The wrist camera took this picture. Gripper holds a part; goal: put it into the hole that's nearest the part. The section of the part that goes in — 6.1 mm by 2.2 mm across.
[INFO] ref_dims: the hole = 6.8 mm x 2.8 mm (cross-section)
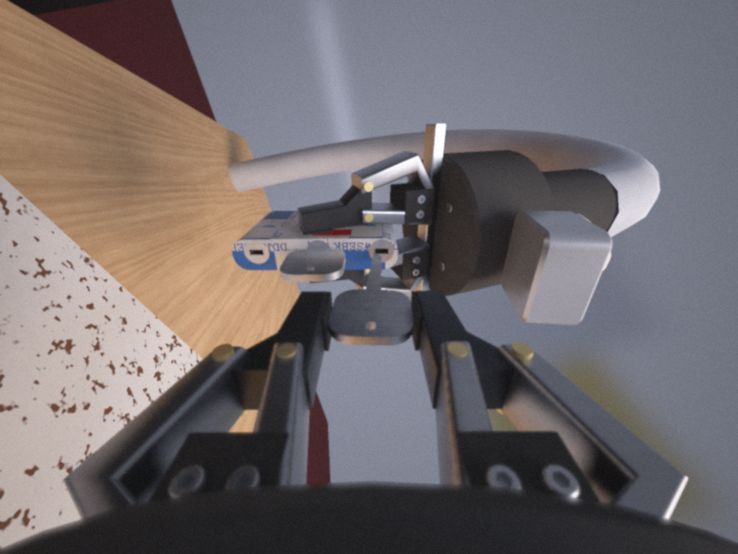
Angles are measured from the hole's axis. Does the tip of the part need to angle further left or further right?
Further left
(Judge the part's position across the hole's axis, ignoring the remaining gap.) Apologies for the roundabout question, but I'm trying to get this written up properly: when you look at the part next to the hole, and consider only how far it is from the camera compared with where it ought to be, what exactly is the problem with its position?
It's too far from the camera
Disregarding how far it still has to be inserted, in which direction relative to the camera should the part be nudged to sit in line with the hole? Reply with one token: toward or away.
toward
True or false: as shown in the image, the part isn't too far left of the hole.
False
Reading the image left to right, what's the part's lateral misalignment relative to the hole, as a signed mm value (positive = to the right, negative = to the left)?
-3.1 mm
